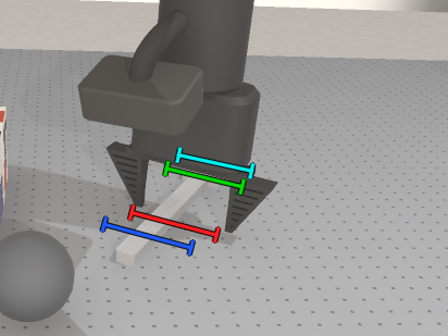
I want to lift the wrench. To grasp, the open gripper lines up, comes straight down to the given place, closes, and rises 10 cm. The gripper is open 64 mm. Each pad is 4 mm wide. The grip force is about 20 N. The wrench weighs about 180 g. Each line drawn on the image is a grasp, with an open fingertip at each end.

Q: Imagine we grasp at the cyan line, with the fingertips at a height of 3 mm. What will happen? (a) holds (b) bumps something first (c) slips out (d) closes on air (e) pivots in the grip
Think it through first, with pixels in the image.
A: Open fingertips: [178, 155] and [251, 170]
Way in: clear.
Between the pads: nothing. They close 4 mm to the side of it.
Answer: d
